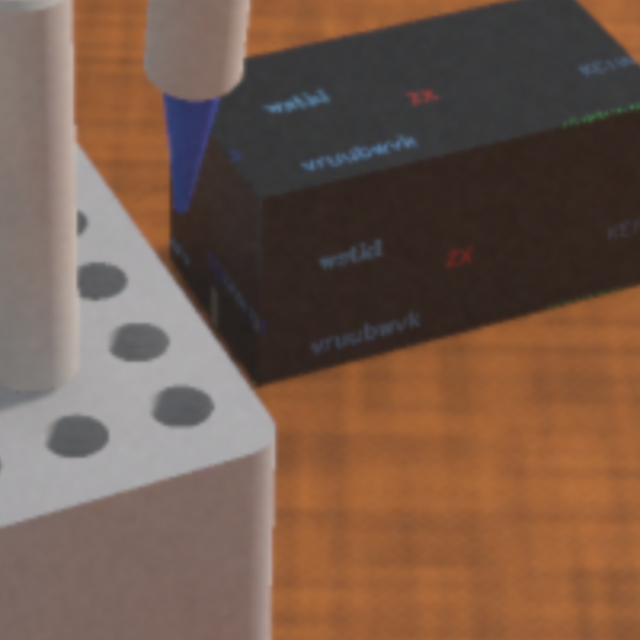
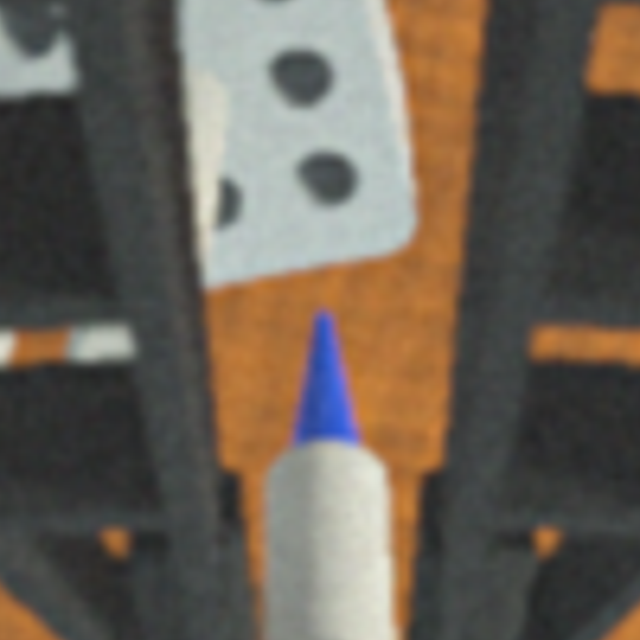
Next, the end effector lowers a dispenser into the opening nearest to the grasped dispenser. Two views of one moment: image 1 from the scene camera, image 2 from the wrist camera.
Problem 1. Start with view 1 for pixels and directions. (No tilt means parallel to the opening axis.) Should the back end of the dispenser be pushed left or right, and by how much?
Left, 3°

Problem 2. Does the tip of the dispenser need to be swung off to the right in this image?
Yes.

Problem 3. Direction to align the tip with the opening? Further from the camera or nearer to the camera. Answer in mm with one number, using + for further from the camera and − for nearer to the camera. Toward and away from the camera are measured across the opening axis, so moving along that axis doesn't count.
0.9

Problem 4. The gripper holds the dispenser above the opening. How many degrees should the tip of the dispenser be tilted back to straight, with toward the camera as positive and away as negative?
+11°

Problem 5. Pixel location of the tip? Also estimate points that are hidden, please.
[181, 207]

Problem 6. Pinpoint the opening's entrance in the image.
[180, 406]

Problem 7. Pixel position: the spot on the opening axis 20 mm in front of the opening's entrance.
[181, 290]

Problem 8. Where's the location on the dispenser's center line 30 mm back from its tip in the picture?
[195, 40]

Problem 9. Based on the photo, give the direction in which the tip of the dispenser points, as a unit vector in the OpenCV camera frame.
[-0.11, 0.71, 0.69]

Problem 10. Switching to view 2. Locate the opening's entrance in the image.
[325, 180]

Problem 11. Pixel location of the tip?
[322, 316]

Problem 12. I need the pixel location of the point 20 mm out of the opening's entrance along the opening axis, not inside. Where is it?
[325, 250]

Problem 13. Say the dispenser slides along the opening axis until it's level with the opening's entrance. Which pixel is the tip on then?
[323, 186]

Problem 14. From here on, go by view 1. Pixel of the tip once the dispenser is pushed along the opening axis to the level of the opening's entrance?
[180, 411]
